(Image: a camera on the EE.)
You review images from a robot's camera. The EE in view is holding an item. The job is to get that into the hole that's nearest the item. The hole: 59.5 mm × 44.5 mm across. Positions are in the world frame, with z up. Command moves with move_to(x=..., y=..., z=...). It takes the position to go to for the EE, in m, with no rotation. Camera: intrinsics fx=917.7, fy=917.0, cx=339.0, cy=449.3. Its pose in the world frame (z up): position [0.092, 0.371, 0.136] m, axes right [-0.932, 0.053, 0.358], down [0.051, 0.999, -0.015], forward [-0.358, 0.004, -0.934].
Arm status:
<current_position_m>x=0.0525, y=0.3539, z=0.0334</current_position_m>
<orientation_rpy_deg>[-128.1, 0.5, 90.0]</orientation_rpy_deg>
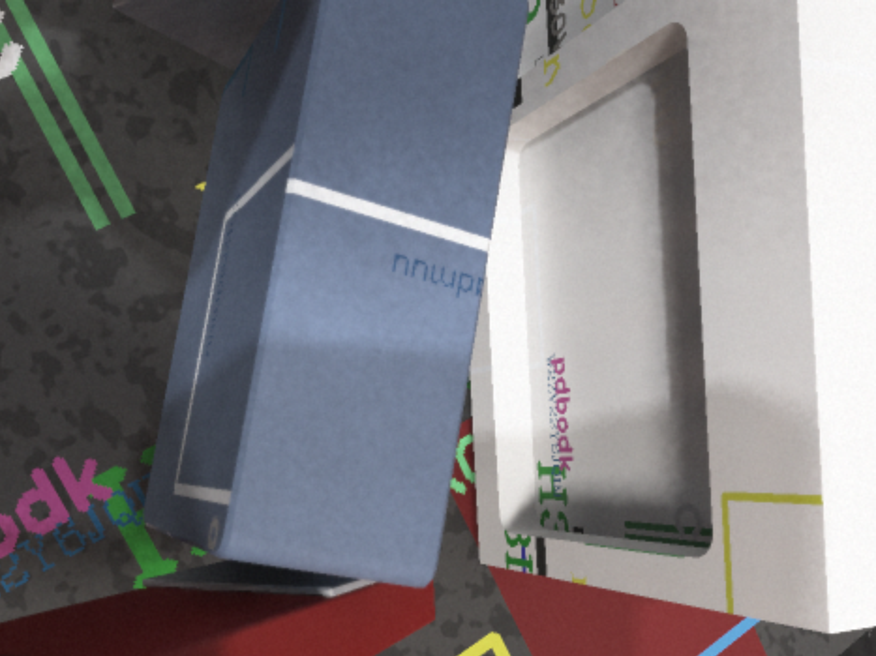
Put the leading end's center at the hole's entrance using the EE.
move_to(x=0.0235, y=0.3534, z=0.0284)
